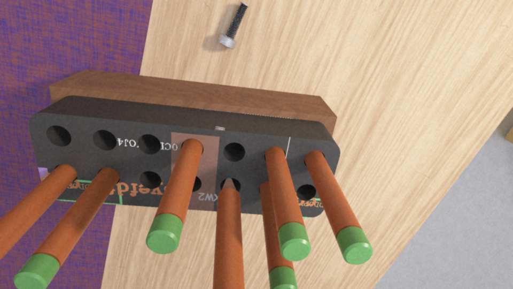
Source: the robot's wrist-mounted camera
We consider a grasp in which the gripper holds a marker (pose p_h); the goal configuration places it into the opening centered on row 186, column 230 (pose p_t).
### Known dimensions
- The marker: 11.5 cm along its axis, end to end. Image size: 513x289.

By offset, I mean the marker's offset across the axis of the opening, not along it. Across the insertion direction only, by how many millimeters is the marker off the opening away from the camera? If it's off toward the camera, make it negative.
-14.8 mm
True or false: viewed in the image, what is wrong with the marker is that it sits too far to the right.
False
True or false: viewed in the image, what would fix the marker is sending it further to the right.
True
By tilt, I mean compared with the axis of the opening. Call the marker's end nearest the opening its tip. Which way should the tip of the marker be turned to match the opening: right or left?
Right
